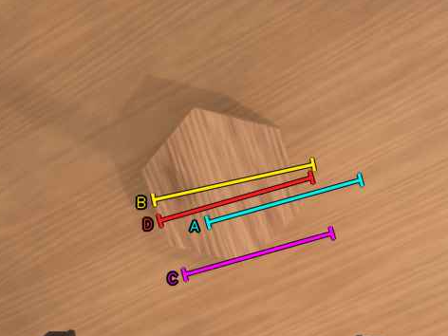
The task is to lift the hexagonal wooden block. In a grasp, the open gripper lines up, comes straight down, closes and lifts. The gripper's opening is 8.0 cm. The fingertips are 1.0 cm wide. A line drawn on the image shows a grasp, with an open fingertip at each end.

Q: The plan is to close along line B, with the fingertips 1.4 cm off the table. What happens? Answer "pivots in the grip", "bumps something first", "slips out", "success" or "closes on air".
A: success
